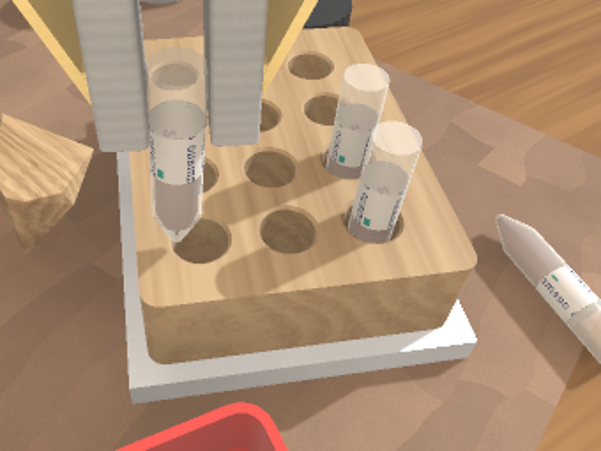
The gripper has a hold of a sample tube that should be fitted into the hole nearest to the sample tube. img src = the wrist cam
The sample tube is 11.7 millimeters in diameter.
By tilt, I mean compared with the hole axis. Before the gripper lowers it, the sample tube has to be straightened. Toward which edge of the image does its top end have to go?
Left
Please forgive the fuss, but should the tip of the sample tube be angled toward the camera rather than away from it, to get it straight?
Yes
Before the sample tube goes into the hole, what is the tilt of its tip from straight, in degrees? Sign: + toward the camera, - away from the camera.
-2°
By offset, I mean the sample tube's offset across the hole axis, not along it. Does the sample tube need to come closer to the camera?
No.
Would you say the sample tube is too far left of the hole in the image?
Yes
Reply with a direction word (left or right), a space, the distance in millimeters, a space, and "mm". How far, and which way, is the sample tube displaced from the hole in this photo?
left 5.8 mm
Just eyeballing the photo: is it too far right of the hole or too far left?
It's too far left.
